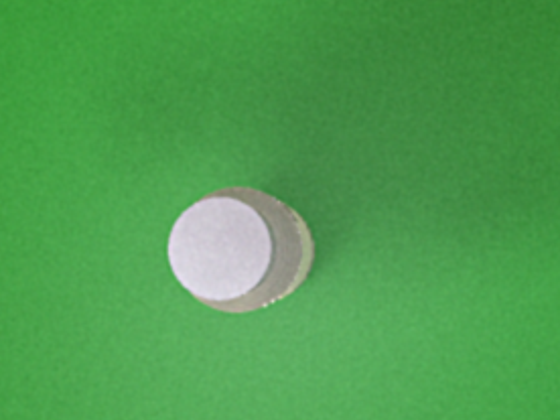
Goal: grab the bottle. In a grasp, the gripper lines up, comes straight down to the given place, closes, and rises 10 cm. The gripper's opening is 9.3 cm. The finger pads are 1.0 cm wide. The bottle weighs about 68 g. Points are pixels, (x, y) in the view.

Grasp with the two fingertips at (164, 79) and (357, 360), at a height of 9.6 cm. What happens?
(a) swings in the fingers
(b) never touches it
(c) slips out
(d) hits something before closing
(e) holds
b
